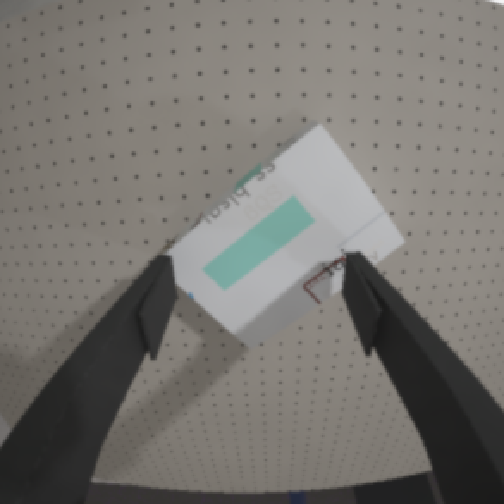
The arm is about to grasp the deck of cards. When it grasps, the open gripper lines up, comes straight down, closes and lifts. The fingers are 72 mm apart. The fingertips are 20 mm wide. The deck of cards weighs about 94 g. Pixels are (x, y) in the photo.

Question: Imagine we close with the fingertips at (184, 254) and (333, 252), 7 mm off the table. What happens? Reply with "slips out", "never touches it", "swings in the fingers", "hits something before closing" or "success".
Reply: hits something before closing
